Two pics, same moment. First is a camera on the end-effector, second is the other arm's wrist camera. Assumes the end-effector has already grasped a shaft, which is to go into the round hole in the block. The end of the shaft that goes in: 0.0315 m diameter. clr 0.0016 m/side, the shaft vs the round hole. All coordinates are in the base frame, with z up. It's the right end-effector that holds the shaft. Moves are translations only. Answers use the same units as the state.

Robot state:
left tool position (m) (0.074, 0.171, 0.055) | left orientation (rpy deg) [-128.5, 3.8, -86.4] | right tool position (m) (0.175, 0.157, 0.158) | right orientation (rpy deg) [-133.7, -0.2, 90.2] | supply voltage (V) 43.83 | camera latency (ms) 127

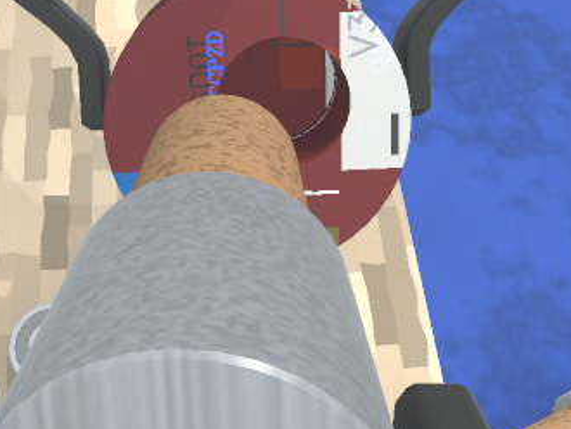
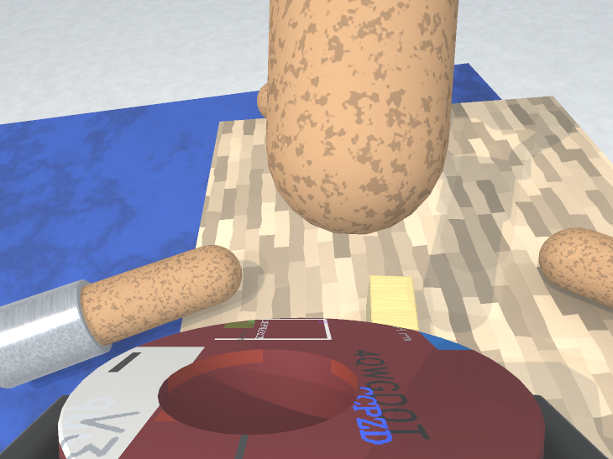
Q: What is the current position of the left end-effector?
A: (0.074, 0.171, 0.055)
